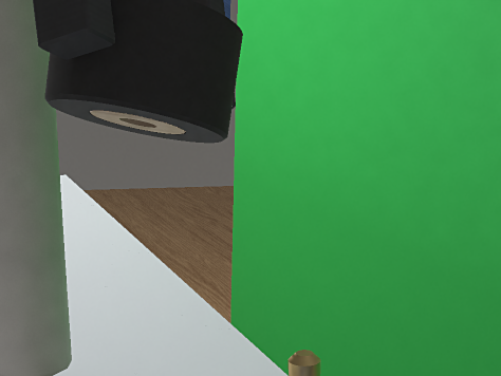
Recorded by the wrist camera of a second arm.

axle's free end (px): [304, 352]
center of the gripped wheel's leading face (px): [138, 122]
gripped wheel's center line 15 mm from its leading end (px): [148, 45]
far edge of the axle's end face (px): [303, 349]
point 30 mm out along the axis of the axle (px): [304, 192]
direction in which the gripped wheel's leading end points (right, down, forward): [-0.17, 0.98, 0.14]
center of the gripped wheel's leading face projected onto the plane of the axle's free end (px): [152, 304]
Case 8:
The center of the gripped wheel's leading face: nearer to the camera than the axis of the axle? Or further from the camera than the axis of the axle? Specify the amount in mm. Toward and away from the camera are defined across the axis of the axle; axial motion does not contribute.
31.9 mm further
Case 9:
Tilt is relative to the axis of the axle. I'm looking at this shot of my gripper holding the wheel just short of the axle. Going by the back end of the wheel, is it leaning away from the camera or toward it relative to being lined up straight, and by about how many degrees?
Away from the camera, 14.3°
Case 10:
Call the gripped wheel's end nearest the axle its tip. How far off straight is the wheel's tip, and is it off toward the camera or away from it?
14.3°, toward the camera
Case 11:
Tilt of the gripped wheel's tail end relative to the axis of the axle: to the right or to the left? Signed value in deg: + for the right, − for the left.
11.1
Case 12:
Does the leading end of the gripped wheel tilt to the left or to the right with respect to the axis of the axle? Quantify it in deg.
11.1° left
